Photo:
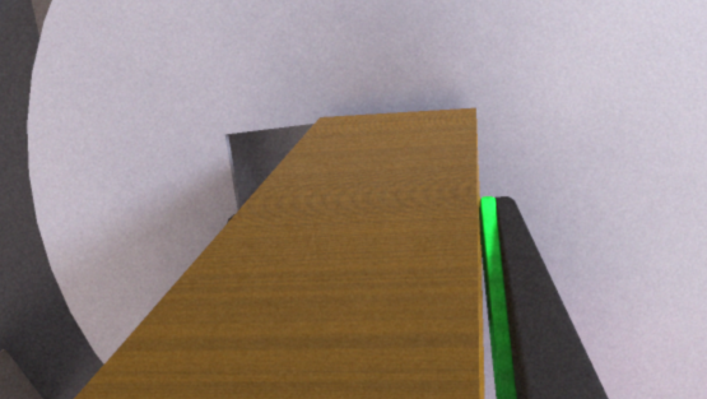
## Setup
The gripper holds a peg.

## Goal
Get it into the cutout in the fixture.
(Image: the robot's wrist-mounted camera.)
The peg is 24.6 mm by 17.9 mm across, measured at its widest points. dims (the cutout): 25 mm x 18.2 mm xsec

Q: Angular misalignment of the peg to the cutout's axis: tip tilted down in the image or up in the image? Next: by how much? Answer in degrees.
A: 1° up

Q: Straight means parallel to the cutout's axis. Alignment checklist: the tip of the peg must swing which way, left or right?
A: left

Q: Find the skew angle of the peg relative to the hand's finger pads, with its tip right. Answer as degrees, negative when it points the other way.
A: 5

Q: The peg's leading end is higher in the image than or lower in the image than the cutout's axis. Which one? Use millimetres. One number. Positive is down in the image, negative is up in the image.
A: -3.8

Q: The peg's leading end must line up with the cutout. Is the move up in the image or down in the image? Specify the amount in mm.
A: 3.8 mm down

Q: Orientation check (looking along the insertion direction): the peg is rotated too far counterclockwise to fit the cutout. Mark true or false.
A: False

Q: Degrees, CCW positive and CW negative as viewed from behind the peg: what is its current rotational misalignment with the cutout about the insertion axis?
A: -3°
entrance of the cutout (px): x=305, y=178
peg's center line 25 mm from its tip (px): x=385, y=212
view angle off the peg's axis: 15°
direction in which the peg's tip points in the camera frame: [0.16, -0.30, 0.94]

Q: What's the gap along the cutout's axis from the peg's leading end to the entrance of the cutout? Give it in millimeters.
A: Unclear from nearly end-on: probably 0 to 16 mm. A side view would help.
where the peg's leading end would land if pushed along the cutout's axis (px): x=400, y=157
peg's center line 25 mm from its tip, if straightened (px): x=402, y=210
